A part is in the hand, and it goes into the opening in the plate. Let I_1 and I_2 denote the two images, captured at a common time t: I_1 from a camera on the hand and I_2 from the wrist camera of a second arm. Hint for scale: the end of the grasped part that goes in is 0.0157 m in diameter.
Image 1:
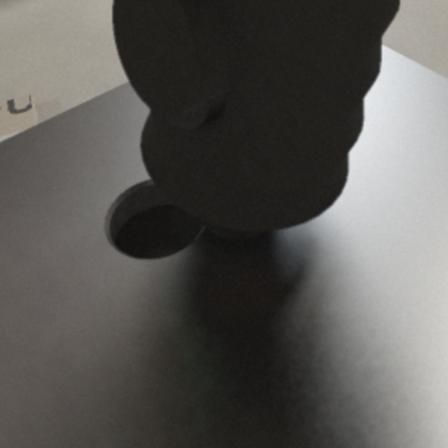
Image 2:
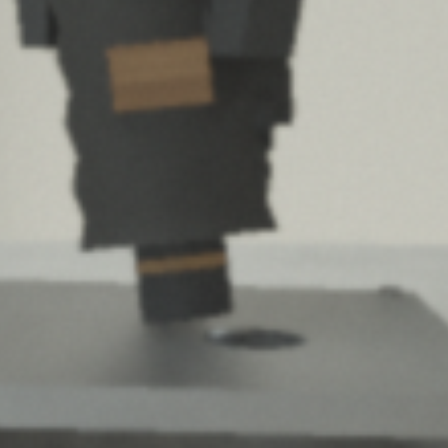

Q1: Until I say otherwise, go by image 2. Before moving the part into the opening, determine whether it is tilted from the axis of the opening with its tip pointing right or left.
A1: right
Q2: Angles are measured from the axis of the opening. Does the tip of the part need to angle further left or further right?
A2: Further left
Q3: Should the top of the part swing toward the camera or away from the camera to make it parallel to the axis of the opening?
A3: toward
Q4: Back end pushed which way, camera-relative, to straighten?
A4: Toward the camera.
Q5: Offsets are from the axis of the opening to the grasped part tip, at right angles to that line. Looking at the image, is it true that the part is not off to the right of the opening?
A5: Yes
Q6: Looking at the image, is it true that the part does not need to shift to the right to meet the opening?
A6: No
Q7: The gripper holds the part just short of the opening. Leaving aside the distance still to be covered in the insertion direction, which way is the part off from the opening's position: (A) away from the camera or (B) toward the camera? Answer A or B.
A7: A
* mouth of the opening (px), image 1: (157, 215)
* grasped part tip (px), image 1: (235, 201)
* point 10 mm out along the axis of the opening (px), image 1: (151, 170)
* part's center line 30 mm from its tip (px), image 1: (264, 56)
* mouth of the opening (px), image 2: (253, 338)
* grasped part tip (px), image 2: (187, 318)
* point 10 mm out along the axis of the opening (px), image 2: (256, 277)
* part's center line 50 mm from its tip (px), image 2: (153, 13)
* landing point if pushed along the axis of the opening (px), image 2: (187, 327)
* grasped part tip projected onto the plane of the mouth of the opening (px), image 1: (235, 208)
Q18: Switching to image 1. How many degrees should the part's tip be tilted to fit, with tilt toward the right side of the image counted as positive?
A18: 11°
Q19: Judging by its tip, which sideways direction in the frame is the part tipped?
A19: Left
